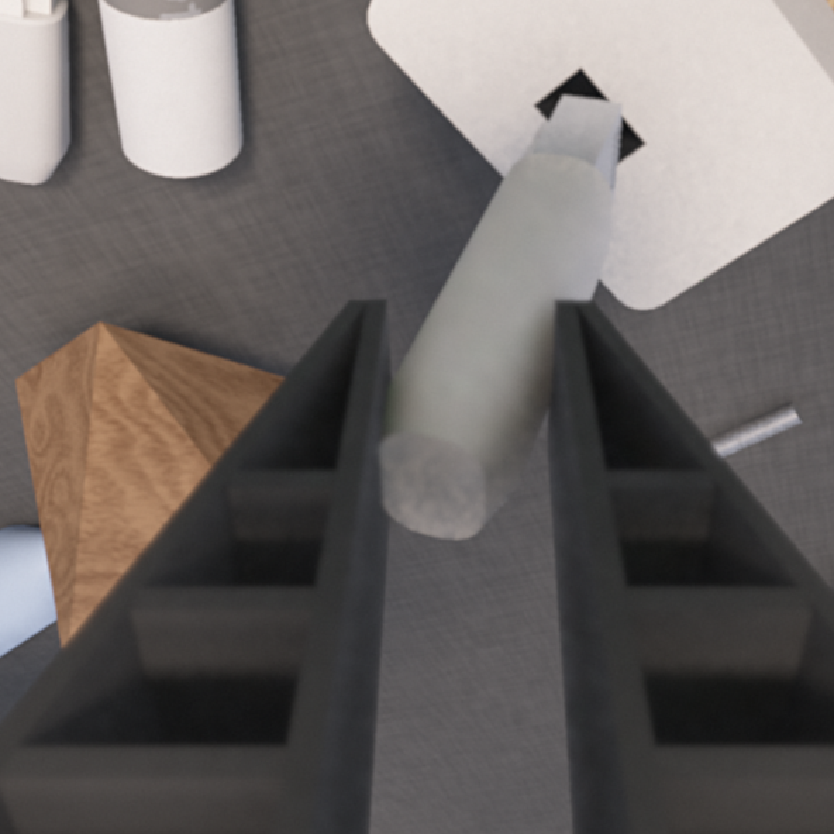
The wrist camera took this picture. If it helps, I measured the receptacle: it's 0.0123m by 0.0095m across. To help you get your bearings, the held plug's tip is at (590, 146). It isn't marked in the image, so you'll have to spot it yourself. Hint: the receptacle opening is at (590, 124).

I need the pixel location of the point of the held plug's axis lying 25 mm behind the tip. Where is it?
(533, 268)

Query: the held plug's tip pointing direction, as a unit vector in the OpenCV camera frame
[0.29, -0.64, 0.71]

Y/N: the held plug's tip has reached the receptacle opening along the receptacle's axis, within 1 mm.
no

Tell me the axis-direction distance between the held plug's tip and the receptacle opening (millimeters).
7.5 mm

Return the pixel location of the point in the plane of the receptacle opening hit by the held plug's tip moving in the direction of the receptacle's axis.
(593, 117)

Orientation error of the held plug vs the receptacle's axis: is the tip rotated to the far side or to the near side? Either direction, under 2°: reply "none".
near side

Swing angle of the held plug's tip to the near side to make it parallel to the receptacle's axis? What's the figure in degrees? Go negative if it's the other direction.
-3

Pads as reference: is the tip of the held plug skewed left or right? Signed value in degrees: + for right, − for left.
+17

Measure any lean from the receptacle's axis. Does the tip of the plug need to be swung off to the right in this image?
No.

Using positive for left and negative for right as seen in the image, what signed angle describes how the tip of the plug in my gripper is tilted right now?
-10°

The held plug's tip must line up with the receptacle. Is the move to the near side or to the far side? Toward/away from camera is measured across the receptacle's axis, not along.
far side

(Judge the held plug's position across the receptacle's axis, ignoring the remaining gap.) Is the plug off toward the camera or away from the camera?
toward the camera

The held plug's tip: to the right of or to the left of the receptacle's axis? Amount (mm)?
right, 0.3 mm

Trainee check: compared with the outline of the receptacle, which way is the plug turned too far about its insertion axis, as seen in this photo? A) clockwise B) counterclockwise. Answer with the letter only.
A

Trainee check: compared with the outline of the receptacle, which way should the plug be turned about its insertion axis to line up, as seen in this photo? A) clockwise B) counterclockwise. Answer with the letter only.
B
